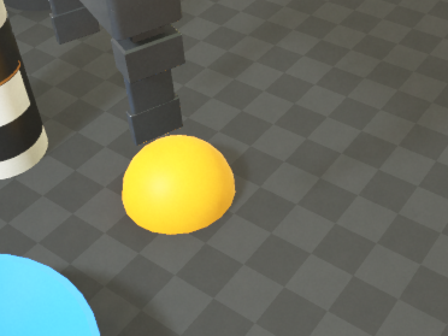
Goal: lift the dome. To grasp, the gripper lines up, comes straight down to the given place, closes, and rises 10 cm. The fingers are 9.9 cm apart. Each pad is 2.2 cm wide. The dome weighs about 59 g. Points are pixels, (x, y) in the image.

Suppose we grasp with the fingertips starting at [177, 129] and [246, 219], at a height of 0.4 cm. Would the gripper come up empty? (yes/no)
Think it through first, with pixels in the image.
Way in: clear.
The fingers overlap it by 3.0 cm from their tips.
Width at the pads: 6.7 cm
Once gripped, the pads press on it about 20° from head-on.
Weight: about 59 g
Center of mass: [176, 176], 2.3 cm horizontally from the middle of where it's gripped
The pads can hold that.
Answer: no
